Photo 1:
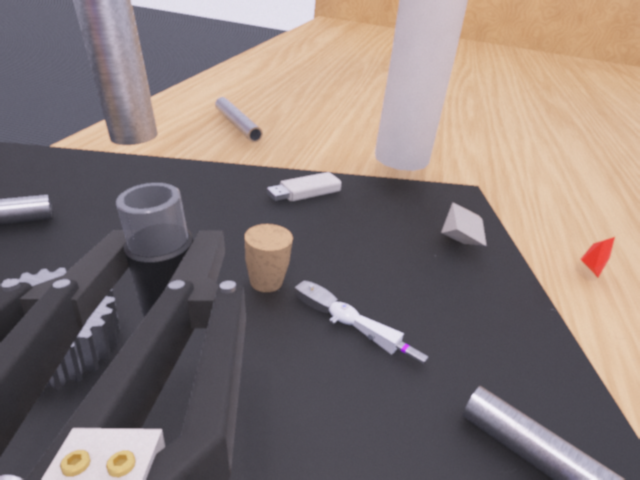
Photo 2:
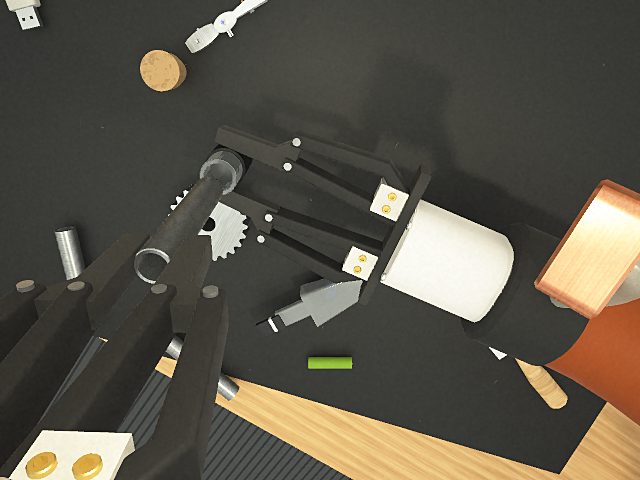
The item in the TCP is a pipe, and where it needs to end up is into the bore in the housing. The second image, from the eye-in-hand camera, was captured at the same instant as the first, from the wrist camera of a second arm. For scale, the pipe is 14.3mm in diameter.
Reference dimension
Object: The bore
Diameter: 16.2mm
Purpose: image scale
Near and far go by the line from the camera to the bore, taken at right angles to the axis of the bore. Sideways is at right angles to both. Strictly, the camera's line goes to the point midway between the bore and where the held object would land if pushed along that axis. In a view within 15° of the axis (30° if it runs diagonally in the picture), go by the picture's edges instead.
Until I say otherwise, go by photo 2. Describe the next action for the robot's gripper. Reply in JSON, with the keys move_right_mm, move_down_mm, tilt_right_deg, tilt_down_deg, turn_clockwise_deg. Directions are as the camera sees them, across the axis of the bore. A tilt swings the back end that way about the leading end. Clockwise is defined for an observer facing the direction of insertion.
{"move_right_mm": 0.0, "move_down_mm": 0.0, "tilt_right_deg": 0, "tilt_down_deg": 0, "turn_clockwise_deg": 0}
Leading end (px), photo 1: (134, 136)
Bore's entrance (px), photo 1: (148, 196)
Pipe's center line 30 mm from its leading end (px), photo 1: (110, 34)
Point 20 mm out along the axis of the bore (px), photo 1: (135, 141)
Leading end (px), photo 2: (208, 190)
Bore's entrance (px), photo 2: (218, 177)
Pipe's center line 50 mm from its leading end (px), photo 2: (180, 229)
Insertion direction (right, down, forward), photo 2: [0.02, -0.41, 0.91]
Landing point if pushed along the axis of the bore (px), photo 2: (218, 177)
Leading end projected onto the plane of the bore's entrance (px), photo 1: (148, 196)
